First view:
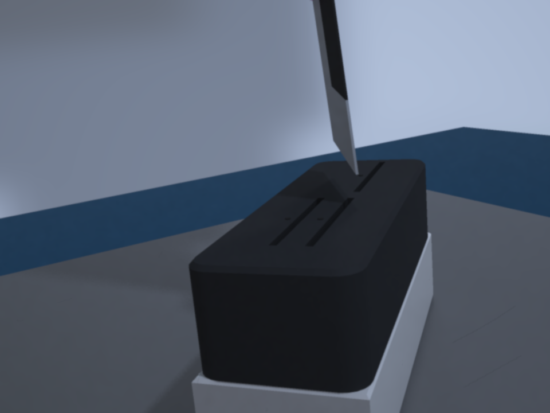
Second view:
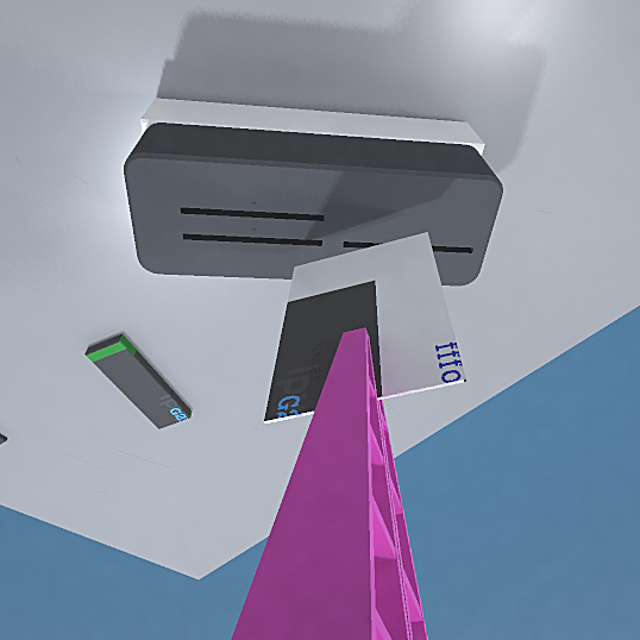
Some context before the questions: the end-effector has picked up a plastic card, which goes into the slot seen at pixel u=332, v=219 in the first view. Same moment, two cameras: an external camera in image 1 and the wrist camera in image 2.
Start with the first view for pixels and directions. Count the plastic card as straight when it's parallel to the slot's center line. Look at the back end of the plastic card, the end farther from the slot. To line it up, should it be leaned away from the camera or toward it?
Away
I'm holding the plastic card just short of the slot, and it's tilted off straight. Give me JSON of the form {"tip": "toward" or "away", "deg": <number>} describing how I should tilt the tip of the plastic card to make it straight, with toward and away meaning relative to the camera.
{"tip": "toward", "deg": 5}
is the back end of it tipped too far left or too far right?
left
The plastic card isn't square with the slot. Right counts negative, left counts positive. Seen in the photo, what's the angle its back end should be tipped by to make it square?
-4°
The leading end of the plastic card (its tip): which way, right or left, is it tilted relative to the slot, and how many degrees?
Right, 4°
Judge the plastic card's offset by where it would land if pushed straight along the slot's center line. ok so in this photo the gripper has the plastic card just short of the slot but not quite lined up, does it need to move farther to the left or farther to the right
farther to the left
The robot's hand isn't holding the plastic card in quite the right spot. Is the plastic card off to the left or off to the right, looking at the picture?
It's off to the right.
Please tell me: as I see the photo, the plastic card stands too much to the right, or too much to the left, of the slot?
Too much to the right
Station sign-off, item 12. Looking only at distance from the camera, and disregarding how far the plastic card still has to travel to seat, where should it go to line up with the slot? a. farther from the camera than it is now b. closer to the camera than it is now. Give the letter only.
b
